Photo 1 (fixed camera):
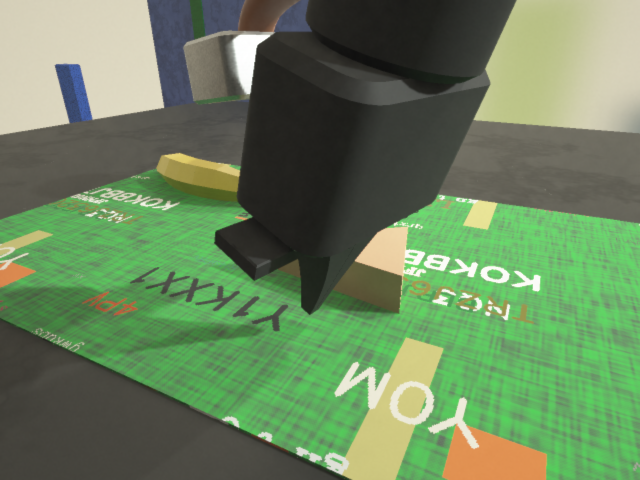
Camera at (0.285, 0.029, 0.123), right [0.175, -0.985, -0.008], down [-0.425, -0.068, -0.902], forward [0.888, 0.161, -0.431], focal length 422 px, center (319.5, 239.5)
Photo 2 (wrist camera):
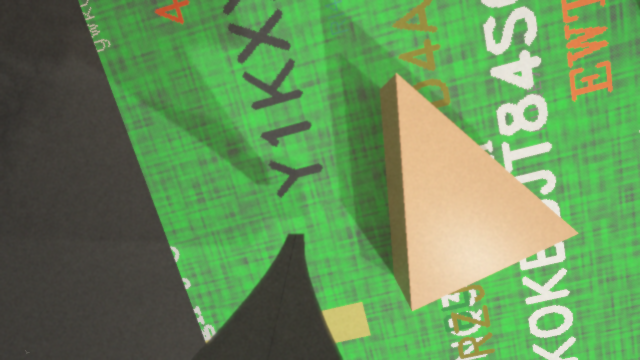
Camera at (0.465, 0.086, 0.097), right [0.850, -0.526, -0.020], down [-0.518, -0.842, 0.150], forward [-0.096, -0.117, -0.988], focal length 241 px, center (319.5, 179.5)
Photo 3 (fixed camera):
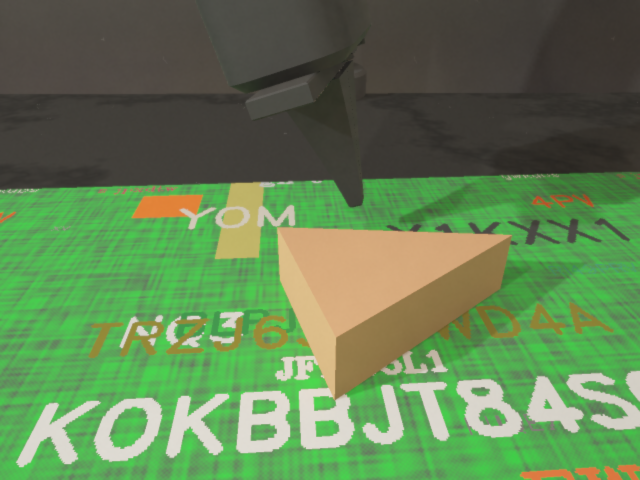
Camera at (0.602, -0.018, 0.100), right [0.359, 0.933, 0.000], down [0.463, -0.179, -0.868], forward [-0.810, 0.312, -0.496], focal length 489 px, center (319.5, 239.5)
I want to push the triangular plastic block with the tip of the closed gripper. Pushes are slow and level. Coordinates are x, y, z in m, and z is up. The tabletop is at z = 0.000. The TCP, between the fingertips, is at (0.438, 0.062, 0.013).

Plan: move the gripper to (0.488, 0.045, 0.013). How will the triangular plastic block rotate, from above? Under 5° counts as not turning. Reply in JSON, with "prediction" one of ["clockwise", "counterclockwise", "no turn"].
{"prediction": "no turn"}

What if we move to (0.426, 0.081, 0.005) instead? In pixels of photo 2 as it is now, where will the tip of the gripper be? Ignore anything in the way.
(246, 206)

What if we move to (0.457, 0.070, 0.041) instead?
(327, 216)
